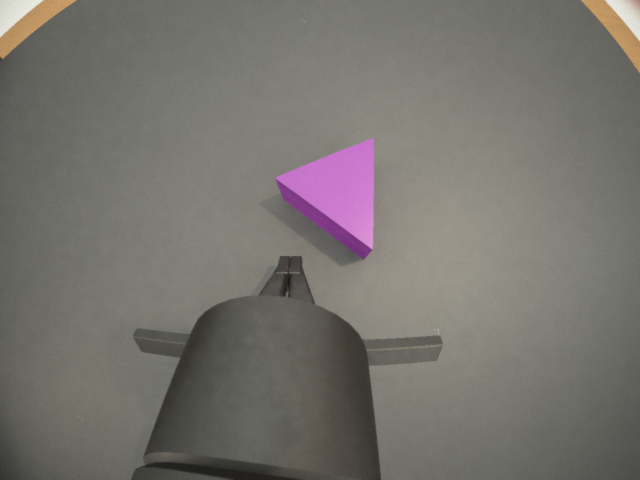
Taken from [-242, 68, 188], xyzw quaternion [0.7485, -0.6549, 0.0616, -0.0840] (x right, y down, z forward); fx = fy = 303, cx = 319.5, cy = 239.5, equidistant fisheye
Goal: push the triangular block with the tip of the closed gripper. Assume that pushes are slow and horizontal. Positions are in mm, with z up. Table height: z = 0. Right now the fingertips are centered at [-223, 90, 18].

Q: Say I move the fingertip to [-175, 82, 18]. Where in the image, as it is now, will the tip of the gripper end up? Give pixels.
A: [317, 187]

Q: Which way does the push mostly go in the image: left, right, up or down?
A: up

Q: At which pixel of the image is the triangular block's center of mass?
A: [339, 196]

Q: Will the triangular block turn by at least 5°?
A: Yes.

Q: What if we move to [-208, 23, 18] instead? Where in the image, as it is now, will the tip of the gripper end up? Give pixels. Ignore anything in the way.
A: [409, 254]
